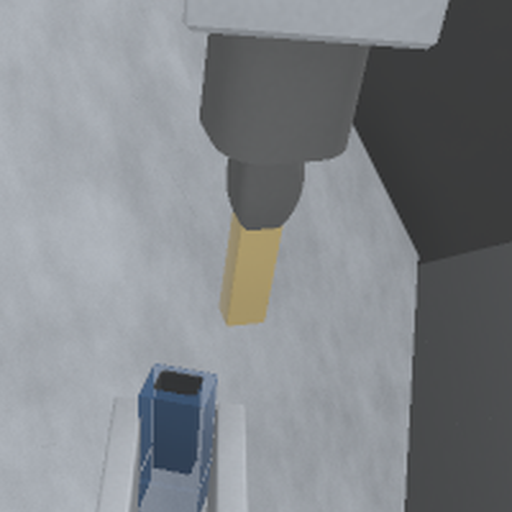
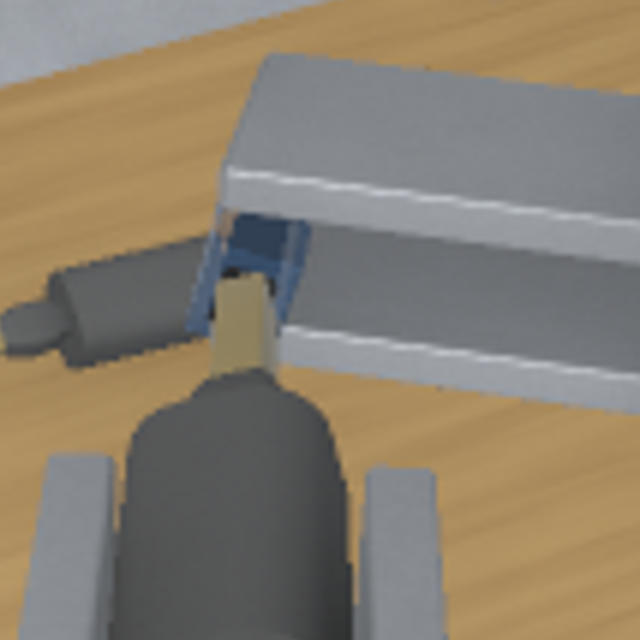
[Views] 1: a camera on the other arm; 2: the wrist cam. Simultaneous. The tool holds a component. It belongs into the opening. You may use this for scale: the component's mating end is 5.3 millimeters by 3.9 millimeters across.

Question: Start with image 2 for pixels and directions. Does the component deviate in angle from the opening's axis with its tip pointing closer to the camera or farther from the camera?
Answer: farther

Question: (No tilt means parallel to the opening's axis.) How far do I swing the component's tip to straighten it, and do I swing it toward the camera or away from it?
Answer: 4°, toward the camera

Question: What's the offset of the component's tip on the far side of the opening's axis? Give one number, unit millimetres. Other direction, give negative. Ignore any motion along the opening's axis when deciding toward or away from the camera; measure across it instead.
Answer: -8

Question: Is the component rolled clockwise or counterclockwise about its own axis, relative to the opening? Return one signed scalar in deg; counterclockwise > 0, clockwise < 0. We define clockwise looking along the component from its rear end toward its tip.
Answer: 30

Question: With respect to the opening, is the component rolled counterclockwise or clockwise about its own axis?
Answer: counterclockwise

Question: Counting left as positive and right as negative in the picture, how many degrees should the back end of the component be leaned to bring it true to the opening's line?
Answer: 5°

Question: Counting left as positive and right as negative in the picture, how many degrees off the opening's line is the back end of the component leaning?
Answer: -5°
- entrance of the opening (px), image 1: (178, 382)
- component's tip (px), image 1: (241, 315)
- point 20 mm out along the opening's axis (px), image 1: (184, 254)
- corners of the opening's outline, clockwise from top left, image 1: (162, 370), (203, 377), (195, 396), (153, 388)
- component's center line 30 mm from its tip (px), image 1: (278, 93)
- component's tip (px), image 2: (247, 303)
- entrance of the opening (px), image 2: (242, 302)
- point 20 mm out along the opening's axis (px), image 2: (211, 435)
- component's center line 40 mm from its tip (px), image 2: (233, 601)
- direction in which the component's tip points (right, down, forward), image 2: [0.07, -0.62, 0.78]
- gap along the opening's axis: 12 mm
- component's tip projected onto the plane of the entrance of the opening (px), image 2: (265, 225)
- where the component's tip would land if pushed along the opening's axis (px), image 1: (234, 391)

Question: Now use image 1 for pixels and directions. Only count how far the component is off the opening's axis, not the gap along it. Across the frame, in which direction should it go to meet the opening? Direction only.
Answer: left

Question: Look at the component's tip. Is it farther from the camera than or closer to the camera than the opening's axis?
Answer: closer

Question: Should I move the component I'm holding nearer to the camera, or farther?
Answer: I should move it farther.
